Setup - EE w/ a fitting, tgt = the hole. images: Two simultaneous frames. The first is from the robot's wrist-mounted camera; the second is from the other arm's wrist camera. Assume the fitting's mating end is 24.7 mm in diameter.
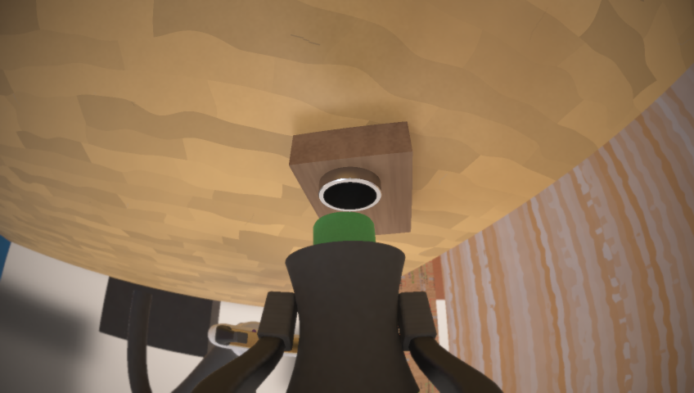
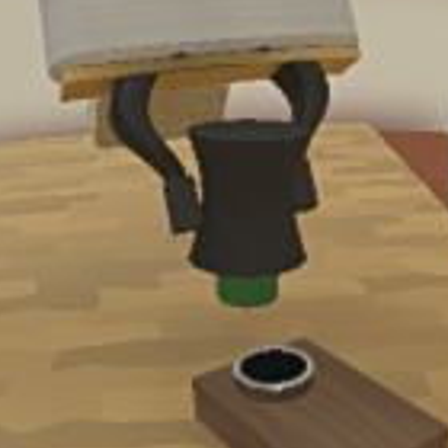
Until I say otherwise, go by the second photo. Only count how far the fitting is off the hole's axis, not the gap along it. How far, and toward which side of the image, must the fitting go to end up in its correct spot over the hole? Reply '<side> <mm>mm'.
right 9.2mm
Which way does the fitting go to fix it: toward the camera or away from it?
Toward the camera, 14.5 mm.
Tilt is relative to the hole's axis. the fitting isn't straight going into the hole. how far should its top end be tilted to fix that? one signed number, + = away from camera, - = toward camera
-2°
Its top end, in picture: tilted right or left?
right
